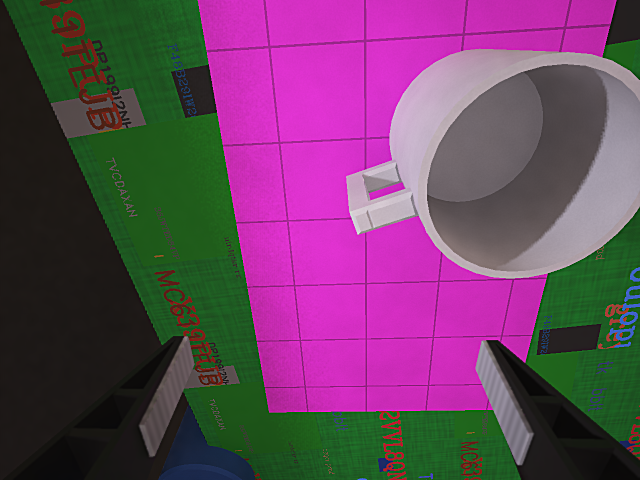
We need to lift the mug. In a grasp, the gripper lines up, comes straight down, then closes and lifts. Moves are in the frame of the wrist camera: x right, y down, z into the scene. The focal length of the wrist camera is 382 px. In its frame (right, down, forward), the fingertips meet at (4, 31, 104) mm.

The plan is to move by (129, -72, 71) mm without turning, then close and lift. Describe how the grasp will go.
It's held firmly, and lifts cleanly.
